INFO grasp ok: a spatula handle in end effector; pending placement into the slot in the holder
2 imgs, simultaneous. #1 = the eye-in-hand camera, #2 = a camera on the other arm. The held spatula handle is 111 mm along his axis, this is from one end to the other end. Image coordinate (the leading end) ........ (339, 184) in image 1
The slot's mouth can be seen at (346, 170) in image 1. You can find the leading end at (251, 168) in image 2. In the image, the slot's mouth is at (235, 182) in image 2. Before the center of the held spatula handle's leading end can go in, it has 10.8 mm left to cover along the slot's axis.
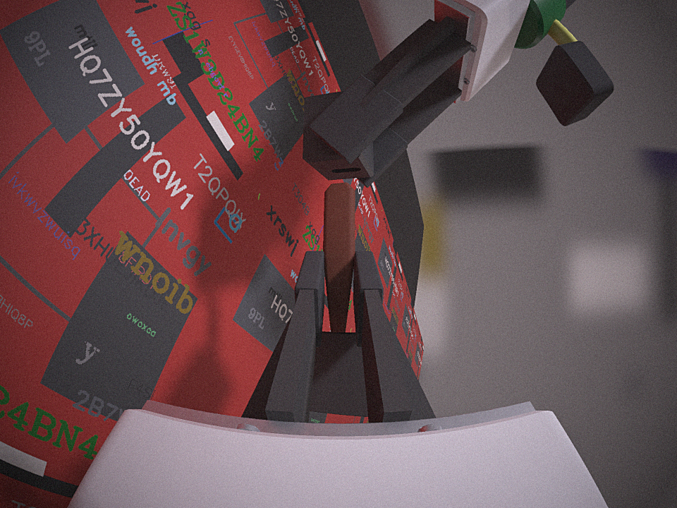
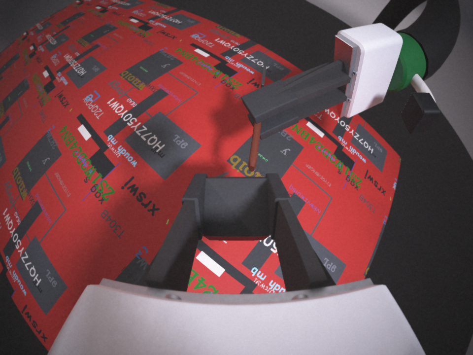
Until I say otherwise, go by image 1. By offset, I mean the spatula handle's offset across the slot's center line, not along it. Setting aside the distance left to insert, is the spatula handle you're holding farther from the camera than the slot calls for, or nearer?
Nearer
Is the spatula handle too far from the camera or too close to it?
Too close to the camera, by 11 mm.
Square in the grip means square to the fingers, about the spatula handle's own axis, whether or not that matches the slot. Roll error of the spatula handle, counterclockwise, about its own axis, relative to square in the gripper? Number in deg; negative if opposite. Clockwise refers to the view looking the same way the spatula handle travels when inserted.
15
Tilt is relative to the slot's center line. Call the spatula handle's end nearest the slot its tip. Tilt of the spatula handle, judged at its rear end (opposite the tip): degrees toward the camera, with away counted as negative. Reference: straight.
9°
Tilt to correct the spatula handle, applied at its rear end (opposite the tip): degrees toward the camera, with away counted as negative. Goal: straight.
-9°
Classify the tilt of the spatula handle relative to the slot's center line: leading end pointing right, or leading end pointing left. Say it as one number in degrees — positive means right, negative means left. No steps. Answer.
1
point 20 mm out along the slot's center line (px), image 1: (346, 206)
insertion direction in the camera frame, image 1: [-0.01, -1.00, 0.02]
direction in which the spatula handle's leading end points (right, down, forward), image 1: [0.01, -0.98, 0.18]
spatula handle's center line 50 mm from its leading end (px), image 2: (258, 114)
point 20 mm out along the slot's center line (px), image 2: (235, 157)
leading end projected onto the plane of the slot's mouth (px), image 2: (252, 183)
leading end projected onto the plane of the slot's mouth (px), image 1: (339, 163)
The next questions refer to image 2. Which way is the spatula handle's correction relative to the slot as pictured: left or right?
Left
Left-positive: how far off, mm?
-11 mm
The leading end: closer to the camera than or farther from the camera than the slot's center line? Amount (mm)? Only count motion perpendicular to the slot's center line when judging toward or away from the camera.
farther, 1 mm
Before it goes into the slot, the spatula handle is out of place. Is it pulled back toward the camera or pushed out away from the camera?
Pushed out
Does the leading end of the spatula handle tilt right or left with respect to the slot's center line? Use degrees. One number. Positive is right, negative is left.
-9
